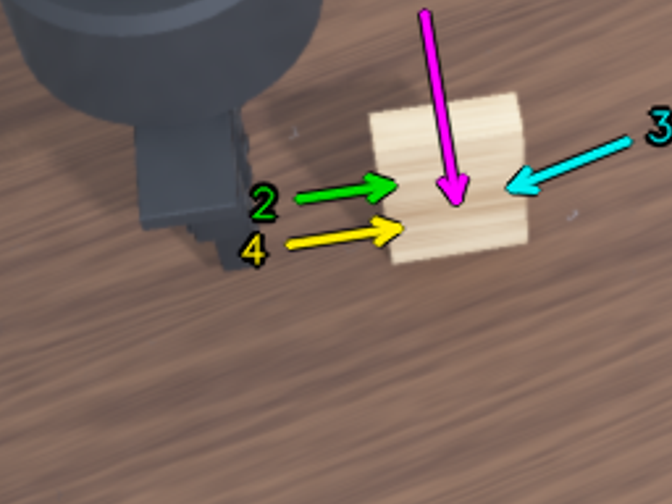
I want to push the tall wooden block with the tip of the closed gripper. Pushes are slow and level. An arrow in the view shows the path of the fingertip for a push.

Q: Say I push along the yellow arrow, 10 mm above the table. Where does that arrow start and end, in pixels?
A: From (290, 244) to (397, 228)

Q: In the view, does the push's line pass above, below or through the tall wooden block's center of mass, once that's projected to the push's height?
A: Through it

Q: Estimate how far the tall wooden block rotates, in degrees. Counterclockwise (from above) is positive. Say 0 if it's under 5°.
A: 0
